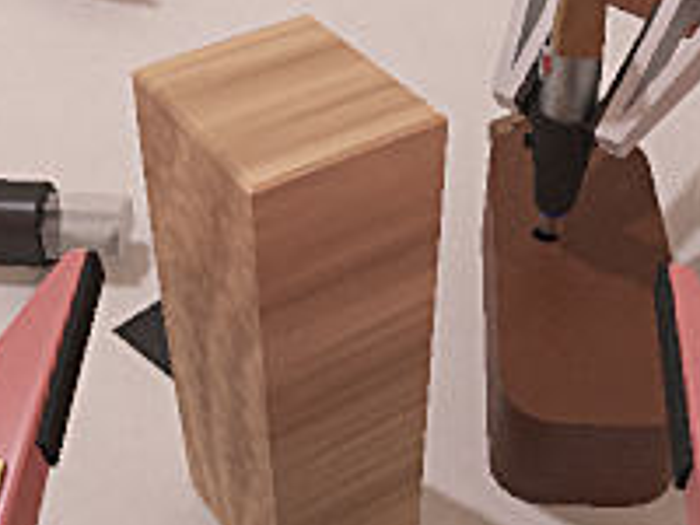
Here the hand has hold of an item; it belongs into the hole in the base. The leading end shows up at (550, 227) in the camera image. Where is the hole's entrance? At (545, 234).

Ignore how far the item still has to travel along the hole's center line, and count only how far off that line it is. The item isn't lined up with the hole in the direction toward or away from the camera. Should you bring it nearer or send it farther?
Nearer
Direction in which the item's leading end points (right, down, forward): [-0.05, 0.77, 0.63]
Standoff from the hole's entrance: 0.000 m
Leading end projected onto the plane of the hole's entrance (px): (550, 229)
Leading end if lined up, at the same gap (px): (545, 232)
